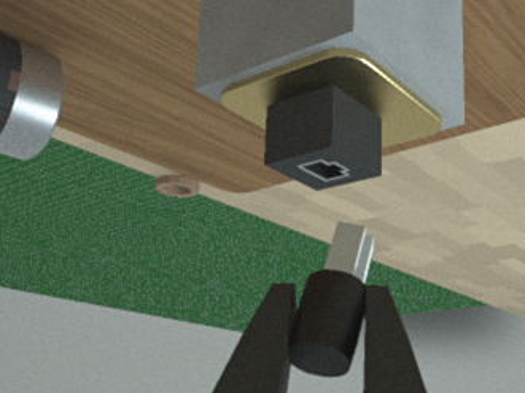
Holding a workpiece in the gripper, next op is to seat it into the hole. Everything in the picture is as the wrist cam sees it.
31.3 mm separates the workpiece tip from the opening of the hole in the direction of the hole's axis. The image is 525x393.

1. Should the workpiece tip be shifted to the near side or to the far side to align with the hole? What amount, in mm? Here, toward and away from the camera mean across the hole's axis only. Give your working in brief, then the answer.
Tip at (351, 238), hole at (323, 170)
Gap along the axis ≈ 31.3 mm
Pushed straight in, it lands at (353, 118)
Its miss has a component of 52.4 px to the near side
Scale that way ≈ 1.48 px/mm
Offset = 52.4 / 1.48 = 35.4 mm
Final answer: 35.4 mm to the far side
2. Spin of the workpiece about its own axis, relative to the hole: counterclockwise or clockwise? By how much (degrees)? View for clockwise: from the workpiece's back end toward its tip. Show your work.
Across its tip, its midline runs from (333, 235) to (369, 241)
Matched to the hole, that would run from (336, 242) to (366, 234)
So it's rolled about 34° clockwise
Final answer: 34° clockwise
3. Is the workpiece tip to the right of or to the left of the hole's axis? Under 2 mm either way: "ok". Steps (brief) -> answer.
Tip at (351, 238), hole at (323, 170)
Gap along the axis ≈ 31.3 mm
Pushed straight in, it lands at (353, 118)
Its miss has a component of 27.9 px right
Scale that way ≈ 3.64 px/mm
Offset = 27.9 / 3.64 = 7.7 mm
Final answer: right
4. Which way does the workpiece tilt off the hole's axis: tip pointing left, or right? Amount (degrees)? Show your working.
Tip at (351, 238)
30 mm back along its center line: (323, 342)
If it were straight, that would be at (349, 363)
The difference has a component of 26.6 px left
At about 4.47 px/mm, that's 26.6 / 4.47 = 6.0 mm
Its back end leans asin(6.0 / 30) = 12° that way, so its tip points right
Final answer: 12° right
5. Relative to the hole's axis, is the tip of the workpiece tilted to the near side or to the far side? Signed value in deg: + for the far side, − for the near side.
23
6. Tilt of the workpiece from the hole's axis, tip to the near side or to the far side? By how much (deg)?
23° to the far side
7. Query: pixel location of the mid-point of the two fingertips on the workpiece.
(331, 301)
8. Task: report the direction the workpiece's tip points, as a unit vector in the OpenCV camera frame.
[0.18, -0.78, 0.60]
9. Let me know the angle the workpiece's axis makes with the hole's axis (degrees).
26
